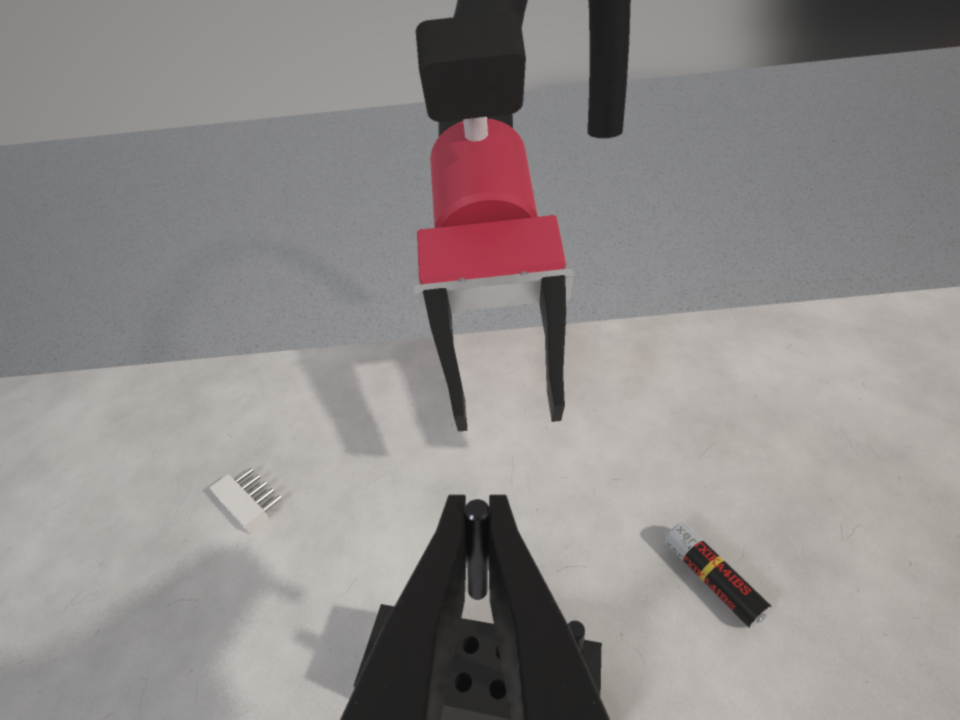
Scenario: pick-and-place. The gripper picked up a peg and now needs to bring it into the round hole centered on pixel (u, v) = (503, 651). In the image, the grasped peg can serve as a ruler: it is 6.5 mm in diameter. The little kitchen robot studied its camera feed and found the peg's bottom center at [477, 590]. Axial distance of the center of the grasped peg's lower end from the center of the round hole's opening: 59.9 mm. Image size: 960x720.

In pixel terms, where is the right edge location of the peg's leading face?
[485, 589]
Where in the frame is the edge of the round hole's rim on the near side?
[505, 660]
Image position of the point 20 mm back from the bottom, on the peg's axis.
[477, 560]
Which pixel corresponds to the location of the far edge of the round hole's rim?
[502, 642]
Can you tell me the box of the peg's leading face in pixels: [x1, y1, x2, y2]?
[469, 583, 485, 598]
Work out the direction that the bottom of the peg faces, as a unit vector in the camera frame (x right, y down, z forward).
[0.00, 0.75, 0.66]
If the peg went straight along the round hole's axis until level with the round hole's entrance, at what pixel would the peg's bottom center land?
[490, 659]
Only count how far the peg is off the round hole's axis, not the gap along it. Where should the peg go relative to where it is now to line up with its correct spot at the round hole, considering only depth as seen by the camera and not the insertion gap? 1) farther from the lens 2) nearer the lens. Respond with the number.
1
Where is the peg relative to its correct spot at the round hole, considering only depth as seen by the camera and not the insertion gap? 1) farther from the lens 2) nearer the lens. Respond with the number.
2
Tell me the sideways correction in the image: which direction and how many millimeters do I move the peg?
Right, 6 mm
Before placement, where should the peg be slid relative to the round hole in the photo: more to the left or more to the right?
It should be slid more to the right.
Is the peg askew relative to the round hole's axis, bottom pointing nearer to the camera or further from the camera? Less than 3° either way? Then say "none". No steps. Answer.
none
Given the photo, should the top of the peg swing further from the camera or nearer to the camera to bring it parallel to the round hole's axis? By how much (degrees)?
0.7° further
